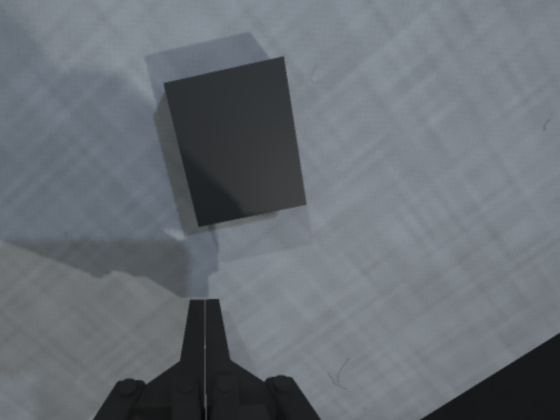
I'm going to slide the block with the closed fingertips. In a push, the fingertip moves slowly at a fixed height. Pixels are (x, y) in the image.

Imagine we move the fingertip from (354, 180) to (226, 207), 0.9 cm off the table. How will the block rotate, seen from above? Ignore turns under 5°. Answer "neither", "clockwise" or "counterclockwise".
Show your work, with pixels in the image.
In the image, it goes mostly left.
The center of mass is at (235, 141).
The push's line passes below the center of mass.
Pushing left, below the center of mass, turns it clockwise.
Answer: clockwise
